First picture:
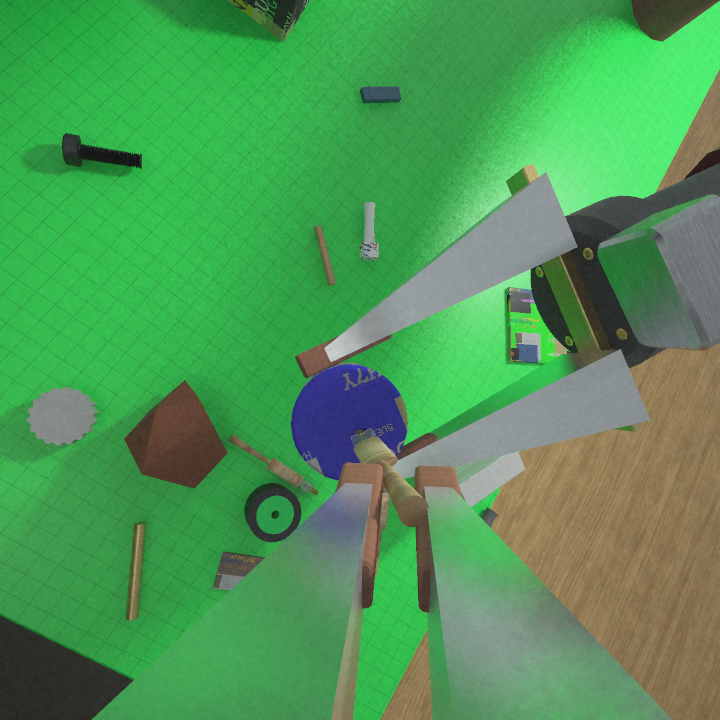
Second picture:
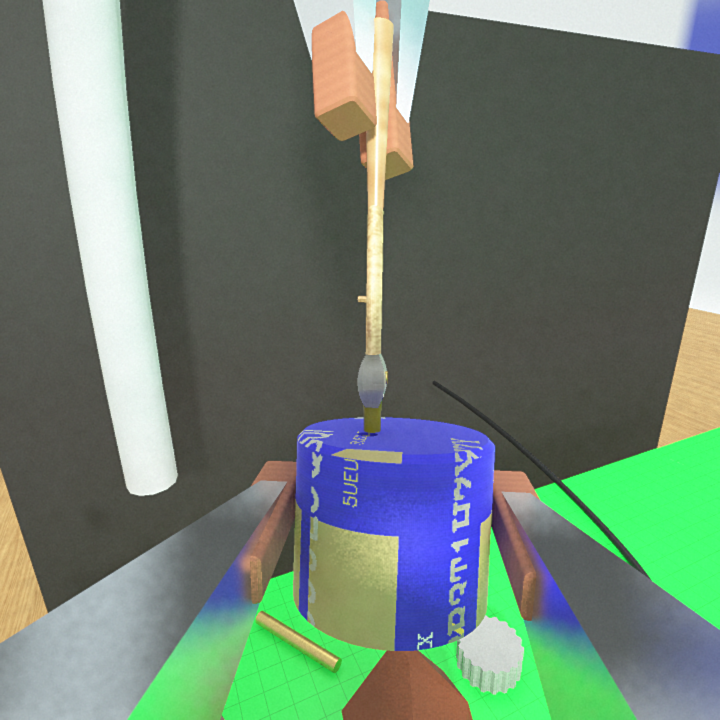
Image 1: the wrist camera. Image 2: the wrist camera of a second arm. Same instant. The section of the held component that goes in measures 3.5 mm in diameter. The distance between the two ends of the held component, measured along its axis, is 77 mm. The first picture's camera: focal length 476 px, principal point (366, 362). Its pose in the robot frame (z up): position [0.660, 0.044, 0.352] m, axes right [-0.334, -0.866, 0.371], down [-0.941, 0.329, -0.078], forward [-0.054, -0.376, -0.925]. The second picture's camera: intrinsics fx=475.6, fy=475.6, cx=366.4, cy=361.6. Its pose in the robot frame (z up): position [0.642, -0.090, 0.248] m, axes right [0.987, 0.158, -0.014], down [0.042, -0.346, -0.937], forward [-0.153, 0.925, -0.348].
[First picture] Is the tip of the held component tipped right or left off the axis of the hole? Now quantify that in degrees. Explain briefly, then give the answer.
Tip at (360, 434)
50 mm back along its center line: (386, 472)
If it were straight, that would be at (375, 473)
The difference has a component of 10.8 px right
At about 4.32 px/mm, that's 10.8 / 4.32 = 2.5 mm
Its tail end leans asin(2.5 / 50) = 3° that way, so its tip points left
Final answer: 3° left
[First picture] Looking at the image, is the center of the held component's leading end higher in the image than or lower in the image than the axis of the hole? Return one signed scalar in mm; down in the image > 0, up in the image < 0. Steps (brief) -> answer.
Tip at (360, 434), hole at (366, 434)
Gap along the axis ≈ 0.4 mm
Pushed straight in, it lands at (360, 434)
Its miss has a component of 0.2 px down in the image
Scale that way ≈ 2.97 px/mm
Offset = 0.2 / 2.97 = 0.1 mm
Final answer: +0.1
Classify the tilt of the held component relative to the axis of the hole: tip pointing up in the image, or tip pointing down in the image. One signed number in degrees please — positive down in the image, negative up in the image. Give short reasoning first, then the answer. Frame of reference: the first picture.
Tip at (360, 434)
50 mm back along its center line: (386, 472)
If it were straight, that would be at (375, 473)
The difference has a component of 0.8 px up in the image
At about 4.32 px/mm, that's 0.8 / 4.32 = 0.2 mm
Its tail end leans asin(0.2 / 50) = 0° that way
Final answer: 0
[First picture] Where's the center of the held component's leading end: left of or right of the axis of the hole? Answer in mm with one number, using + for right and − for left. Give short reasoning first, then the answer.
Tip at (360, 434), hole at (366, 434)
Gap along the axis ≈ 0.4 mm
Pushed straight in, it lands at (360, 434)
Its miss has a component of 5.9 px left
Scale that way ≈ 2.97 px/mm
Offset = 5.9 / 2.97 = 2.0 mm
Final answer: -2.0
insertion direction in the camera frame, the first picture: [-0.09, -0.03, 1.00]
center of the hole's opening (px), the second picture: (367, 434)
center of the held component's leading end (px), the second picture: (372, 430)
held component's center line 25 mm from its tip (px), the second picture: (374, 305)
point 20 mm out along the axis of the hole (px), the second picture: (371, 332)
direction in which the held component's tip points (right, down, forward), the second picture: [-0.01, 1.00, 0.09]
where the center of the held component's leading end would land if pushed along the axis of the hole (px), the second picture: (372, 432)
